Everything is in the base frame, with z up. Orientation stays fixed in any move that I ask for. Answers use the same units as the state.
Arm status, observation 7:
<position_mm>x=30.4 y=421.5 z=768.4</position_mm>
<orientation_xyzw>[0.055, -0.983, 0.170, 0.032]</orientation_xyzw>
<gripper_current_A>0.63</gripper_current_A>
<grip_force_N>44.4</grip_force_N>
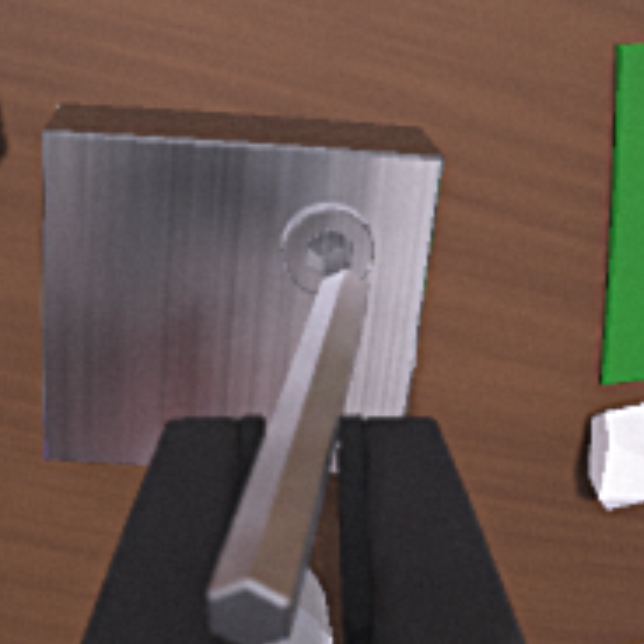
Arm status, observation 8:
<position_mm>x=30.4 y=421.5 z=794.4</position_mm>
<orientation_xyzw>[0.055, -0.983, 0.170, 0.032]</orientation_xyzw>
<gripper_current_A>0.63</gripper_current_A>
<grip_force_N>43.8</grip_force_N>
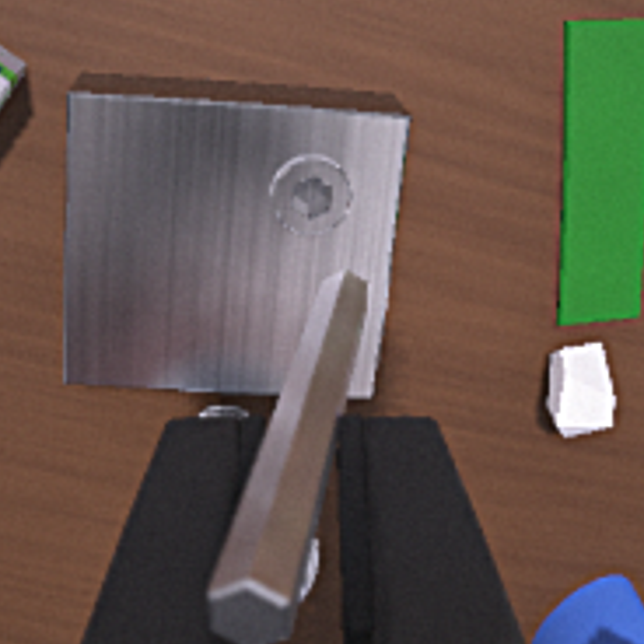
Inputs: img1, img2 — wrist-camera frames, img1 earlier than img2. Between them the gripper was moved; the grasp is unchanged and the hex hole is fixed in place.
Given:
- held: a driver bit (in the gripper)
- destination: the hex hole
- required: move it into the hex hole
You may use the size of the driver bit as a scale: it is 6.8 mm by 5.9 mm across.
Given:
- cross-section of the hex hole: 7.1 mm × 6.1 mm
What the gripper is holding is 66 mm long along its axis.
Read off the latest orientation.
[0.055, -0.983, 0.170, 0.032]
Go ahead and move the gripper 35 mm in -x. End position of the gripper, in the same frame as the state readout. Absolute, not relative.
x=-4.6 y=421.5 z=794.4
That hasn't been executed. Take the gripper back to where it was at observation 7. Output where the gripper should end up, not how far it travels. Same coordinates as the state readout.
x=30.4 y=421.5 z=768.4
